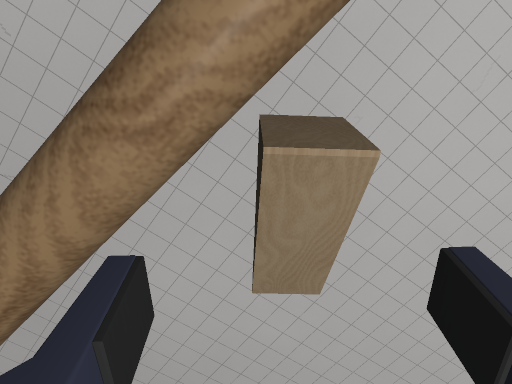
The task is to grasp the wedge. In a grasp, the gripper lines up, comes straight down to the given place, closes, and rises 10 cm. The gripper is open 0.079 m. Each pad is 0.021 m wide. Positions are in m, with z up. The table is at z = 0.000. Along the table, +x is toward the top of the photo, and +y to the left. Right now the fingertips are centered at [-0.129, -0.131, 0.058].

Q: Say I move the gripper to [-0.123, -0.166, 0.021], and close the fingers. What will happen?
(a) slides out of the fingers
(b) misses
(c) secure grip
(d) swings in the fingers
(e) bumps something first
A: e
